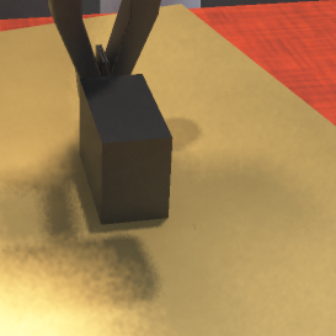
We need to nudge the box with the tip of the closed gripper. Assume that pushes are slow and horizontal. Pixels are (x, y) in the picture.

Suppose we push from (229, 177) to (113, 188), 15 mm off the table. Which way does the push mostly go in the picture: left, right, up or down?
left

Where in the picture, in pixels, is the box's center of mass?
(122, 146)

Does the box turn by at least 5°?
Yes.
